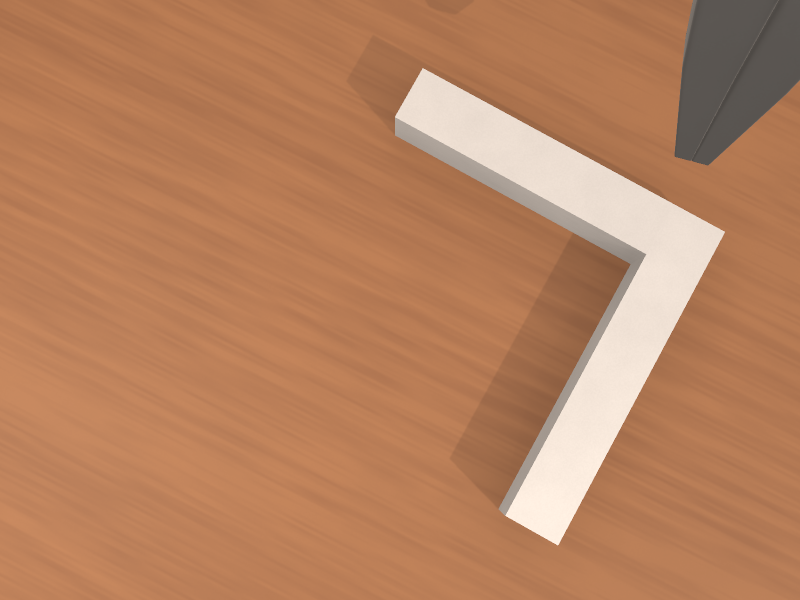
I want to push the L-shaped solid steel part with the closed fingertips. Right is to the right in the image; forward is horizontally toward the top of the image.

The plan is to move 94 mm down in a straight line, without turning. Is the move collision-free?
No
